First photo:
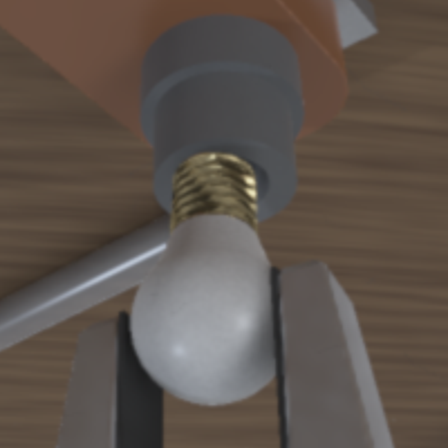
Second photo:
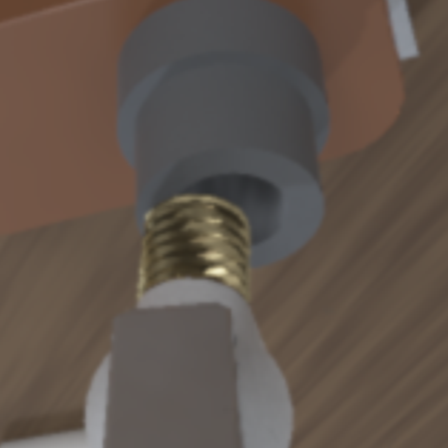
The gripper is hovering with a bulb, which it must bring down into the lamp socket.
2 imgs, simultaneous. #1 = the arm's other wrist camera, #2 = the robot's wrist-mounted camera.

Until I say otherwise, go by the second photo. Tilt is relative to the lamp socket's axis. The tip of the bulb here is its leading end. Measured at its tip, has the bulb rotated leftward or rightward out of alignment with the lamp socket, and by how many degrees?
Rightward, 4.4°
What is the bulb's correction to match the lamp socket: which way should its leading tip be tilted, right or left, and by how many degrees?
Left, 4.4 degrees
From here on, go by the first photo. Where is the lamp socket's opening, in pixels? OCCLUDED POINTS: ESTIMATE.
[225, 185]
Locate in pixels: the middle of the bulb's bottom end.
[214, 178]
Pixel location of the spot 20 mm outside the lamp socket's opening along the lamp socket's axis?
[230, 301]
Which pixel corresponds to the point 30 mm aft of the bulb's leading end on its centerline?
[212, 355]
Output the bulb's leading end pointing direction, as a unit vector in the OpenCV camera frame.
[0.00, -0.84, 0.54]
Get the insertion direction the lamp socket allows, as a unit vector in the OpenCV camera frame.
[-0.04, -0.88, 0.48]
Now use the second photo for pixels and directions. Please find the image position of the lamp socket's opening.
[230, 212]
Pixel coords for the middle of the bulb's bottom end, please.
[197, 225]
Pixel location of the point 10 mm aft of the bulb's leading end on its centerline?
[194, 298]
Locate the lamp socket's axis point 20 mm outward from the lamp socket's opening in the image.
[240, 360]
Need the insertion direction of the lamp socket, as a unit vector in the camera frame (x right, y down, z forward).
[-0.04, -0.87, 0.50]
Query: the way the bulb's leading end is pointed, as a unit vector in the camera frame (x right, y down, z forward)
[0.03, -0.87, 0.48]
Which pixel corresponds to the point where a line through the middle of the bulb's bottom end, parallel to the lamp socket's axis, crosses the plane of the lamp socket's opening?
[196, 216]
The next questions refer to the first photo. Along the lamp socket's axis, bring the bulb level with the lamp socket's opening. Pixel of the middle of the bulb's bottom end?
[214, 170]
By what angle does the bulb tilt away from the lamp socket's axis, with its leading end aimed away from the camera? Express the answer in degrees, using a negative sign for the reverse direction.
+3.9
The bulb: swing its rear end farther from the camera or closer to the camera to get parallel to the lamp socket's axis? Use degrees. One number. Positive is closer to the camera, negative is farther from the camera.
-3.9
